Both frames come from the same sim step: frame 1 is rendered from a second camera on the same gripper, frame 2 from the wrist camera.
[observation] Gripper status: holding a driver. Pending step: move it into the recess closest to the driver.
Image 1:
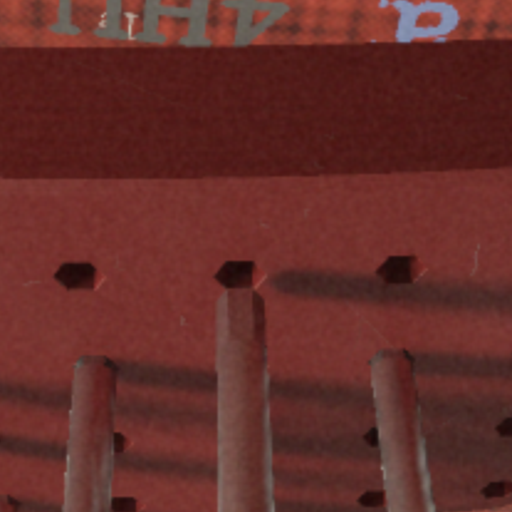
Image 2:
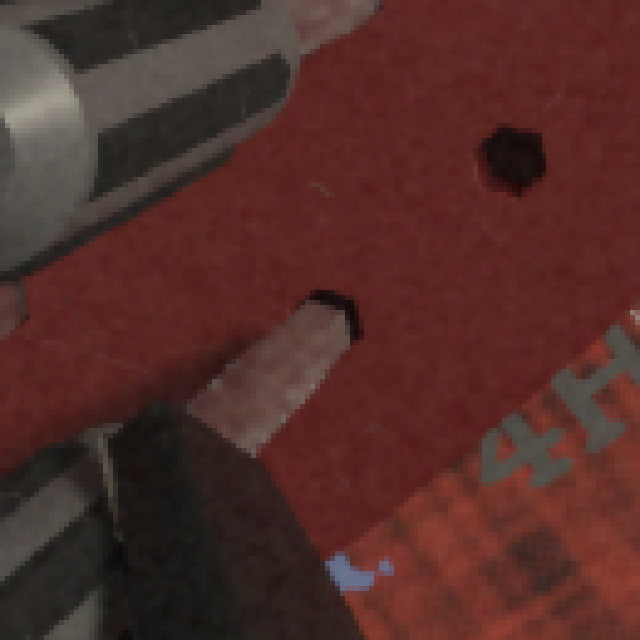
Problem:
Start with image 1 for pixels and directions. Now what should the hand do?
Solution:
It's lined up and straight, so push it straight in.
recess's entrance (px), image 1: (240, 276)
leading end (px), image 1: (240, 298)
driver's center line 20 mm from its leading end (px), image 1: (243, 413)
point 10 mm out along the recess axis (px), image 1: (241, 330)
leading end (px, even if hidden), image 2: (316, 333)
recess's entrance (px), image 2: (325, 324)
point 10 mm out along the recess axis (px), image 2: (304, 346)
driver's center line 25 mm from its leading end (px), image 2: (258, 392)
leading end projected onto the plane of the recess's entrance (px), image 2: (325, 324)
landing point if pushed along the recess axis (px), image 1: (239, 276)
